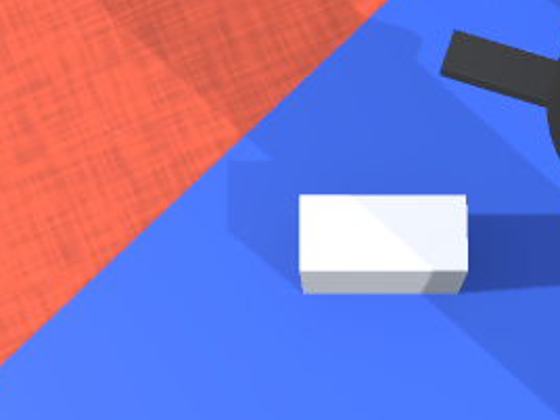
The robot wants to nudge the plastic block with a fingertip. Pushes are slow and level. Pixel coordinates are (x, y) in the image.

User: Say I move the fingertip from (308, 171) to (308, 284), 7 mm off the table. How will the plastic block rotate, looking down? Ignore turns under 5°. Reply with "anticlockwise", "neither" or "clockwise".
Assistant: anticlockwise
